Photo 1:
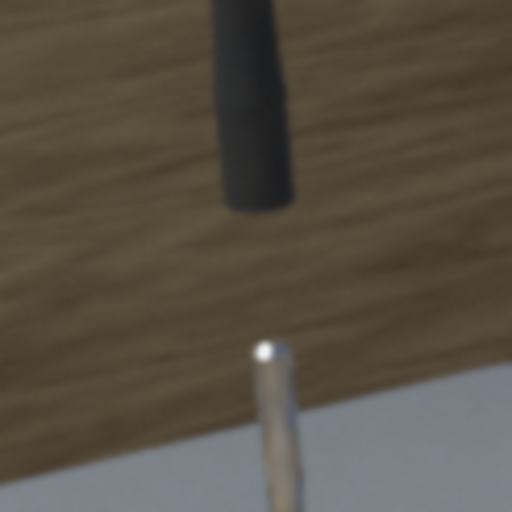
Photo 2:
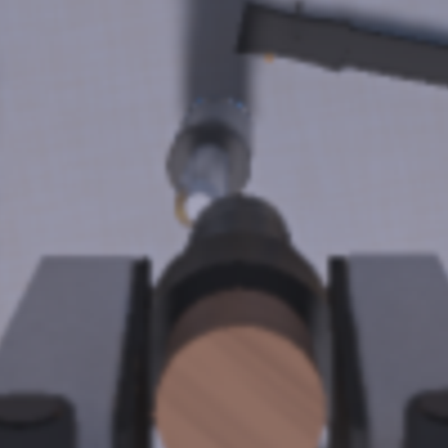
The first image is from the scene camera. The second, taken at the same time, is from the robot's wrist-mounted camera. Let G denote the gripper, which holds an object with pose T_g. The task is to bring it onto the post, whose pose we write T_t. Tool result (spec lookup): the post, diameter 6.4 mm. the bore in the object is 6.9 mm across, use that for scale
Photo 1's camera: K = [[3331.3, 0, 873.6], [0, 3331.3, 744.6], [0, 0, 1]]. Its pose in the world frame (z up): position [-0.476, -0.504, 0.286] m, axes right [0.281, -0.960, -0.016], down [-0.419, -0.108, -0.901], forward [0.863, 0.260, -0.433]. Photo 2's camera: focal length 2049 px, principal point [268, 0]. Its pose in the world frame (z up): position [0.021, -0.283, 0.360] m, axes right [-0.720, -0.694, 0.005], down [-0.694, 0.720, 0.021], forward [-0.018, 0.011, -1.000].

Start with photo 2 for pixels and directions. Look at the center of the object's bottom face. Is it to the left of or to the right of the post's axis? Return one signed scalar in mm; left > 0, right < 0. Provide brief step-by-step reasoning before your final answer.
Leading end at [239, 245], post at [199, 207]
Gap along the axis ≈ 25.3 mm
Pushed straight on, it lands at [241, 216]
Its miss has a component of 42.3 px right
Scale that way ≈ 8.09 px/mm
Offset = 42.3 / 8.09 = 5.2 mm
=> -5.2

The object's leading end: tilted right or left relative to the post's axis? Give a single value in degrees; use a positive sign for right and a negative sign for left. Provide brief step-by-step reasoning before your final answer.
Leading end at [239, 245]
50 mm back along its center line: [240, 322]
If it were straight, that would be at [234, 325]
The difference has a component of 5.5 px right
At about 11.52 px/mm, that's 5.5 / 11.52 = 0.5 mm
Its rear end leans asin(0.5 / 50) = 1° that way, so its leading end points left
=> -1

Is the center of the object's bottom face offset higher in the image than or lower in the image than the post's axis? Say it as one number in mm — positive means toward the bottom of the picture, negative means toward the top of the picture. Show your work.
Leading end at [239, 245], post at [199, 207]
Gap along the axis ≈ 25.3 mm
Pushed straight on, it lands at [241, 216]
Its miss has a component of 9.1 px toward the bottom of the picture
Scale that way ≈ 8.07 px/mm
Offset = 9.1 / 8.07 = 1.1 mm
=> 1.1

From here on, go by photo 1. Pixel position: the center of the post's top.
[271, 342]

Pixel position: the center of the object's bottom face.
[259, 203]

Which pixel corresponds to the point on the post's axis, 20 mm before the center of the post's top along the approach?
[259, 226]

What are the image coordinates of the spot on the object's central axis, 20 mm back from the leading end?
[248, 82]

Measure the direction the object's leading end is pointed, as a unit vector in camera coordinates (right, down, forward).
[0.01, 0.90, 0.44]

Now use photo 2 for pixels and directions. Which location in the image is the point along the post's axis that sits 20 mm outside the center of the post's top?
[194, 228]

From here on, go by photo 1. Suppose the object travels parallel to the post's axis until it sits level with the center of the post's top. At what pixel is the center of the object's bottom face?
[274, 352]

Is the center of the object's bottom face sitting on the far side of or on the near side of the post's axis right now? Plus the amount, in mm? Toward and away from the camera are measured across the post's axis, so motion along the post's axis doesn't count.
5.3 mm to the near side

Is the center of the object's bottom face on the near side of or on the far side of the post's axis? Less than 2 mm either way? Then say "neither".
near side
